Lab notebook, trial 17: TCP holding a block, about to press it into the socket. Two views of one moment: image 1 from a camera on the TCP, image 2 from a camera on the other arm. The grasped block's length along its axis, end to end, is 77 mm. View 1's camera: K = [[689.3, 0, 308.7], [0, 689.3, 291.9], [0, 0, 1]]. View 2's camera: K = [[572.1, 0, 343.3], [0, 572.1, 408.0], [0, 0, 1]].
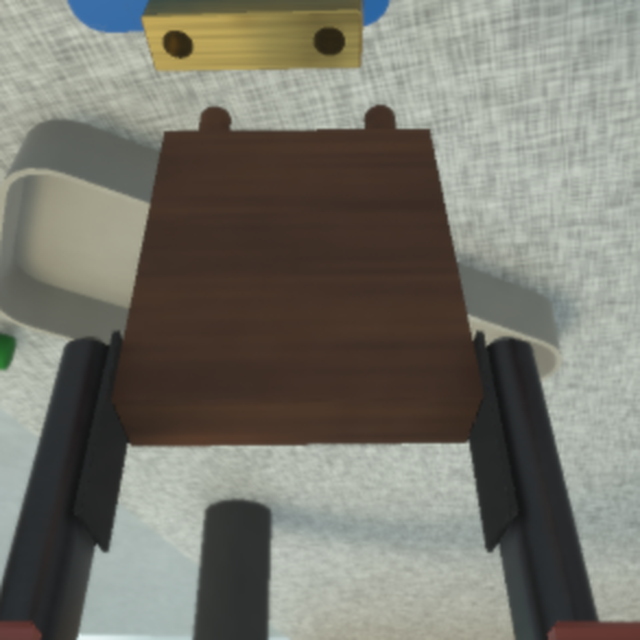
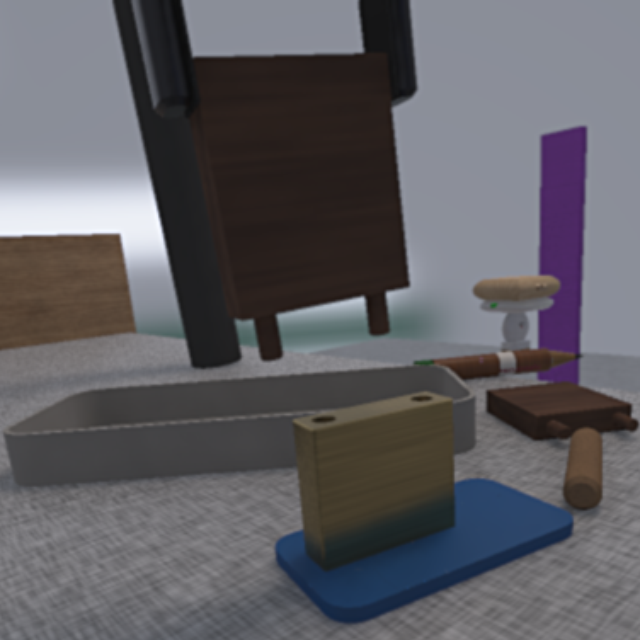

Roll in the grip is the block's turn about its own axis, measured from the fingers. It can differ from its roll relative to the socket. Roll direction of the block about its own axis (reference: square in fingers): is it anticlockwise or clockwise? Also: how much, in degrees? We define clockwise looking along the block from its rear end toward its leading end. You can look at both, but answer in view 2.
0 degrees
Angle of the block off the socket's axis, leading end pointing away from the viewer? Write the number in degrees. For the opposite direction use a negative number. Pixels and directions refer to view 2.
3
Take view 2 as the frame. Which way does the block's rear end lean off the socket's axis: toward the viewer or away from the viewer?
toward
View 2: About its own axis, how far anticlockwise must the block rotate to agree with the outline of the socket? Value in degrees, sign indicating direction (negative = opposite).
4
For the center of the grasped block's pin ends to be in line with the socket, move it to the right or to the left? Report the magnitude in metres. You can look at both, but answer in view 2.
0.013 m right
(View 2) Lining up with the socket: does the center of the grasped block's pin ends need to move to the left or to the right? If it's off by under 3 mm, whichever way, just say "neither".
right
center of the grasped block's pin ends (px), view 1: [297, 116]
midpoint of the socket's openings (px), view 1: [252, 43]
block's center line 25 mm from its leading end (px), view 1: [297, 192]
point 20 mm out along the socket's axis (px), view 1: [241, 94]
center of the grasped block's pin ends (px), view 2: [328, 346]
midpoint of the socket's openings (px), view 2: [375, 408]
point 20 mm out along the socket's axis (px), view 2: [371, 345]
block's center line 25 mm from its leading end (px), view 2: [315, 262]
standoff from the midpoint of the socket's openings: 0.021 m
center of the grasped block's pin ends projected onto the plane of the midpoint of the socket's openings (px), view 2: [333, 412]
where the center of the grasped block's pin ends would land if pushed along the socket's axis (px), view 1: [305, 62]
